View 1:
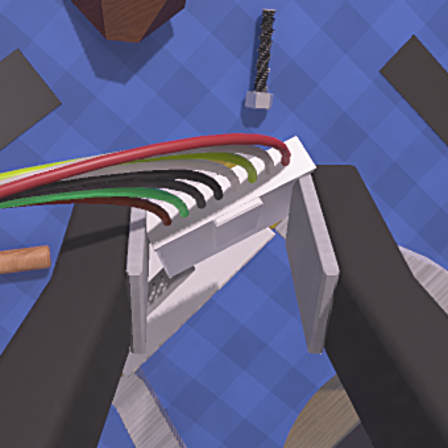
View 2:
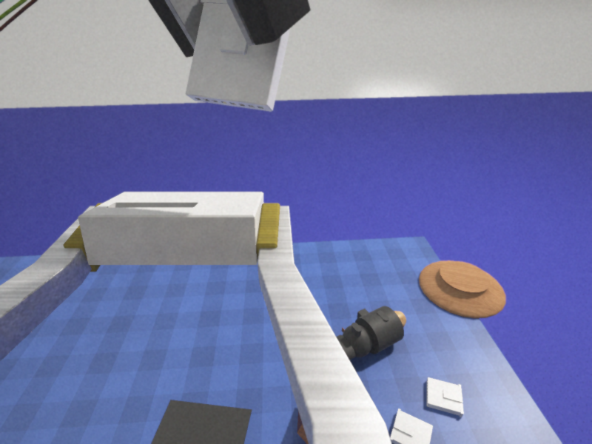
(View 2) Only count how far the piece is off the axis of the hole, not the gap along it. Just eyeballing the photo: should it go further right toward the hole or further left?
It should go further left.

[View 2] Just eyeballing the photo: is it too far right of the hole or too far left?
It's too far right.

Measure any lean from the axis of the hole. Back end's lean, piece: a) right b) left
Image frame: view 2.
a

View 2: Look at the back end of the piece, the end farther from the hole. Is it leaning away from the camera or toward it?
Away
